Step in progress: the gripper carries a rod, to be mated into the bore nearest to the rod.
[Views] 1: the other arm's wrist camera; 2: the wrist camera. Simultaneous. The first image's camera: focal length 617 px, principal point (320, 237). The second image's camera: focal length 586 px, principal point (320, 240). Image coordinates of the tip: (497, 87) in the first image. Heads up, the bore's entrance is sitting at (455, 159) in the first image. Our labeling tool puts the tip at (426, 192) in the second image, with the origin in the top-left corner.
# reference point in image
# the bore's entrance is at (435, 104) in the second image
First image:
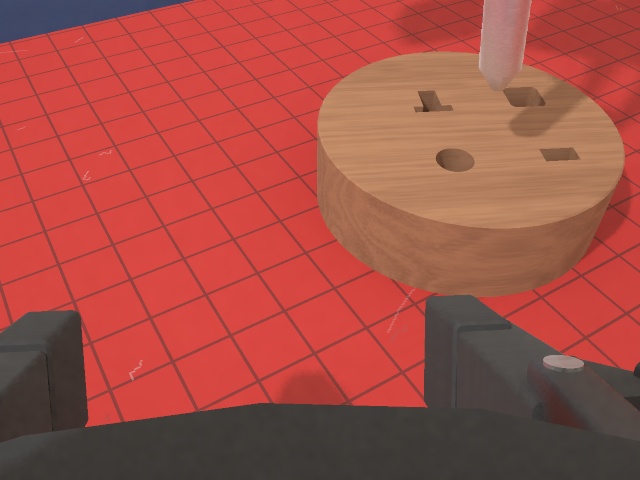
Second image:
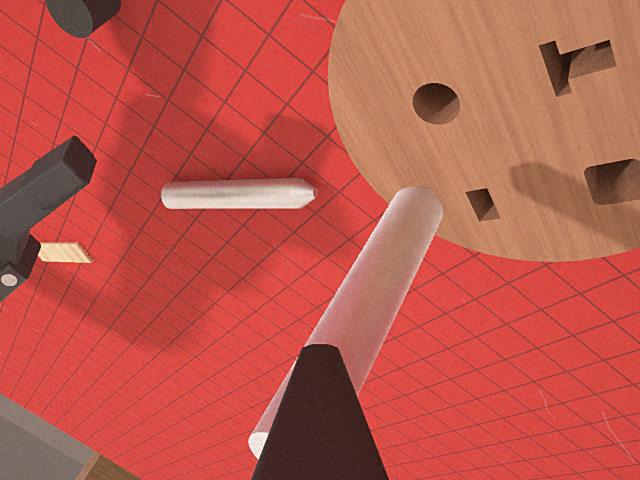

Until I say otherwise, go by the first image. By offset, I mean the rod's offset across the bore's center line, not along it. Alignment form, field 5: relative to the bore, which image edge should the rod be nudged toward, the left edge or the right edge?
Left edge
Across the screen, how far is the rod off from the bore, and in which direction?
8.1 mm to the right
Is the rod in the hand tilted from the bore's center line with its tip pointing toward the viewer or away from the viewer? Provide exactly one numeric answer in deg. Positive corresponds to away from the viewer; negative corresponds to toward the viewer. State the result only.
3
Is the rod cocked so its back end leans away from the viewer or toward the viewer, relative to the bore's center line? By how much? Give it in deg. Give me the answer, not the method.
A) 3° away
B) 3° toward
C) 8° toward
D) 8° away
B
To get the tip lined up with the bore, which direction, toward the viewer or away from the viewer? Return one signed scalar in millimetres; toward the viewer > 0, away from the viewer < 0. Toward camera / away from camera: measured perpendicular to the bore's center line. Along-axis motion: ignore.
3.9
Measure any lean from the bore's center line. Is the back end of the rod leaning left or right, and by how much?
Left, 6°
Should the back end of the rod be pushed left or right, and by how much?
Right, 6°
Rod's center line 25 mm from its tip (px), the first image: (506, 10)
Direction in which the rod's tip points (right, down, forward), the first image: [0.10, 0.70, 0.71]
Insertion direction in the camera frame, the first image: [-0.01, 0.71, 0.70]
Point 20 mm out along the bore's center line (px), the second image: (417, 147)
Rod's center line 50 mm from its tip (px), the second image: (349, 334)
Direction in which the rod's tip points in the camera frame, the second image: [0.42, -0.60, 0.69]
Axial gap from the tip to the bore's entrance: 26.8 mm
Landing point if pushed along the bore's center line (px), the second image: (450, 130)
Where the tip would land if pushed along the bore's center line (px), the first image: (480, 157)
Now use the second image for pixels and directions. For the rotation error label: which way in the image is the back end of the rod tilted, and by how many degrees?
Left, 5°
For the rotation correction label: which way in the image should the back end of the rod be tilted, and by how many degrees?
Right, 5°
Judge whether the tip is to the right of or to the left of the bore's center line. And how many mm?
Right, 6.3 mm
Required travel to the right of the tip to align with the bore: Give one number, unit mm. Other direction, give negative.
-6.3
